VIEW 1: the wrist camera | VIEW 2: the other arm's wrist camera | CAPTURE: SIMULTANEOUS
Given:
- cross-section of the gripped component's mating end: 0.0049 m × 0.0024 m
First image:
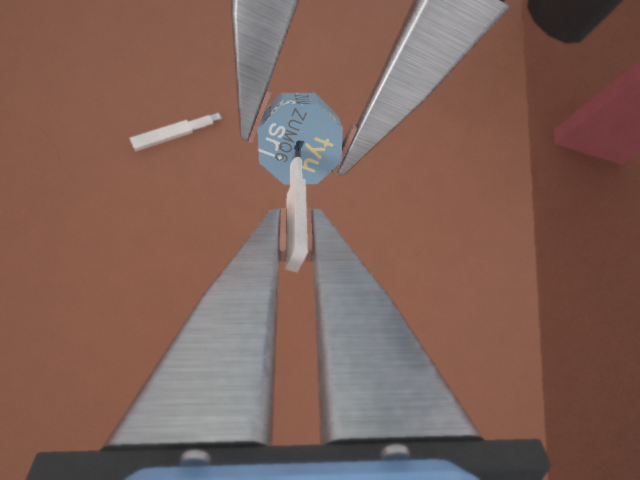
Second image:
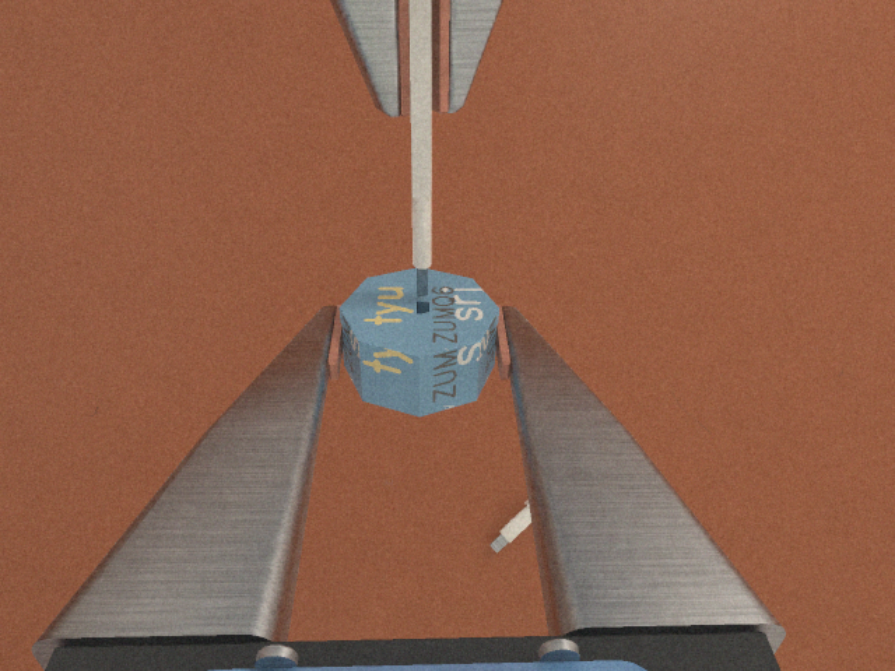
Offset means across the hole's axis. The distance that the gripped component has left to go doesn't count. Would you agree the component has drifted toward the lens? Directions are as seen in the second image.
No

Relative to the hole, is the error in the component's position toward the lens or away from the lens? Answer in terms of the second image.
Away from the lens

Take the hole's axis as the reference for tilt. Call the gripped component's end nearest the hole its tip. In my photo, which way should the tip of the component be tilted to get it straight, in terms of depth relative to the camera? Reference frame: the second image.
Away from the camera
